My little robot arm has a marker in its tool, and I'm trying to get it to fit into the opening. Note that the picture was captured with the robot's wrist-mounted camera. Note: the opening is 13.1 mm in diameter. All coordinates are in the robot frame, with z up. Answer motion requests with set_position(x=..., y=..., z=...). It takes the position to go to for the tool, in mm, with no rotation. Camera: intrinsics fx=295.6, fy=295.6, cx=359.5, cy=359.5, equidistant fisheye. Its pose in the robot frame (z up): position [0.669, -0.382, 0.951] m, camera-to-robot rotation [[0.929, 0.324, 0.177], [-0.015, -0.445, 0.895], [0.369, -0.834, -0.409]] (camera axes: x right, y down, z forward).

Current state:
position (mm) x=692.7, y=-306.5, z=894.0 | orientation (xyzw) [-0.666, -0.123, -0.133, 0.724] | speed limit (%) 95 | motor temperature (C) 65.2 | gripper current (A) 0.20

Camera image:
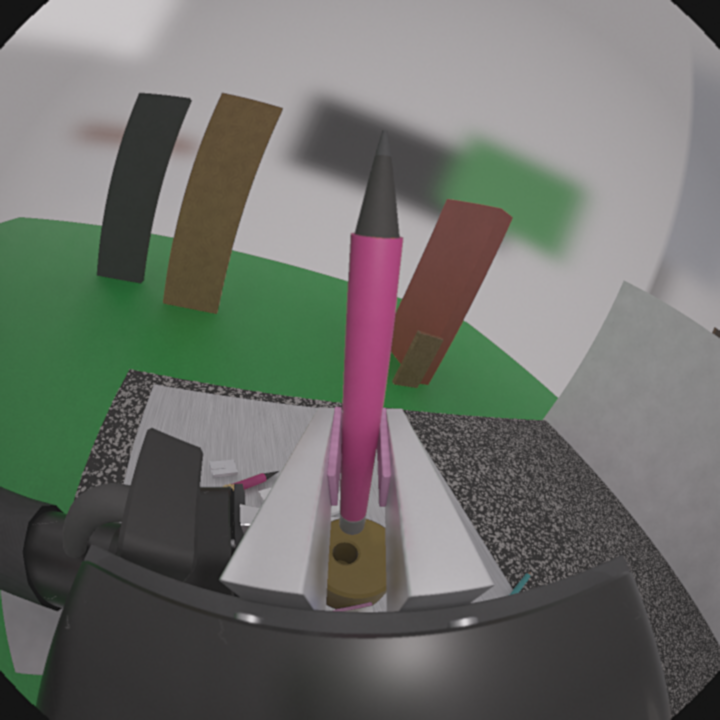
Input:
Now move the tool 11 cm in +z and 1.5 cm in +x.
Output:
set_position(x=707.7, y=-306.5, z=1004.0)
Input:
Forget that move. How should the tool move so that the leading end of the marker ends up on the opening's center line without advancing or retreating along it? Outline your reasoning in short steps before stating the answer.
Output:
Now at x=692.7, y=-306.5, z=894.0
Move by x=-0.3, y=-4.2, z=-0.2
x: 692.7 - 0.3 = 692.4
y: -306.5 - 4.2 = -310.7
z: 894.0 - 0.2 = 893.8
Answer: set_position(x=692.4, y=-310.7, z=893.8)
